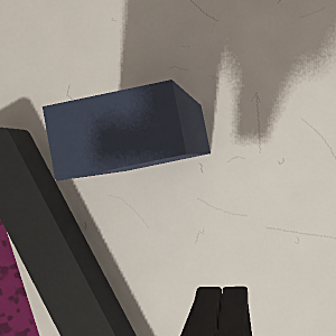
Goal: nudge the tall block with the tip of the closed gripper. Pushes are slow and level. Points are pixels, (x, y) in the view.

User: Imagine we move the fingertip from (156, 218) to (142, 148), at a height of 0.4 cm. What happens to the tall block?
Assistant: It slides, and turns clockwise by about 30° (seen from above).
